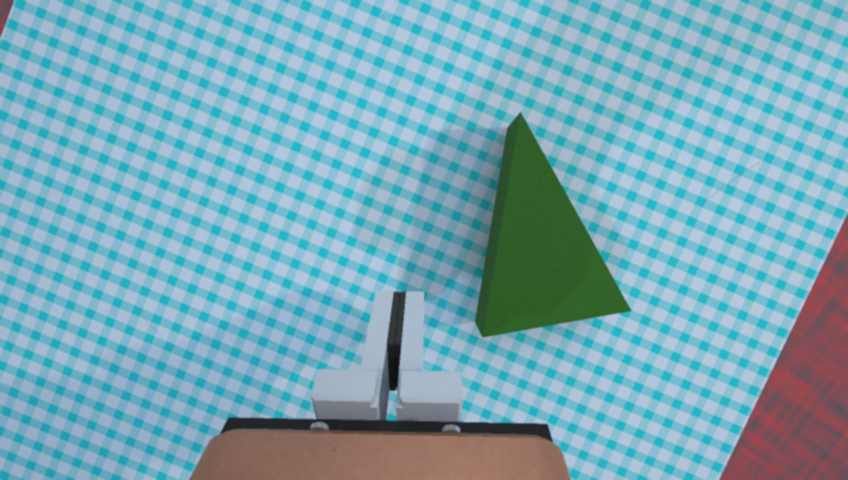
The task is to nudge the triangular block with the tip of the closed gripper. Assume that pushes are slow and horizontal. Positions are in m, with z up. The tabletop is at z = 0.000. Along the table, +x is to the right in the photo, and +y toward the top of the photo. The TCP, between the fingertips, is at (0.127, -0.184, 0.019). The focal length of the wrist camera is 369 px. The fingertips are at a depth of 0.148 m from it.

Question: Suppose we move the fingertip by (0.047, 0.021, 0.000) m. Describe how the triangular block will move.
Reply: It slides, and turns counterclockwise by about 10° (seen from above).

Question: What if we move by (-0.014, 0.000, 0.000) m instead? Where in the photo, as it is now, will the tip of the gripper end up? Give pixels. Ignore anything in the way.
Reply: (364, 314)
